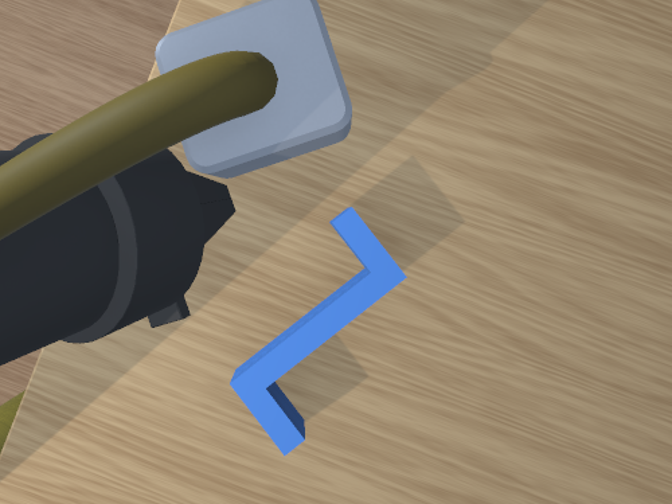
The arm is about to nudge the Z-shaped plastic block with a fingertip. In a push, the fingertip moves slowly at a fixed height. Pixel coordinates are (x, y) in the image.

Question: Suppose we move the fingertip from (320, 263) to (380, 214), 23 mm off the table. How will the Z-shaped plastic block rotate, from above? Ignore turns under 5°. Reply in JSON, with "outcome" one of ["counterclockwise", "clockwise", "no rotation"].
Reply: {"outcome": "clockwise"}
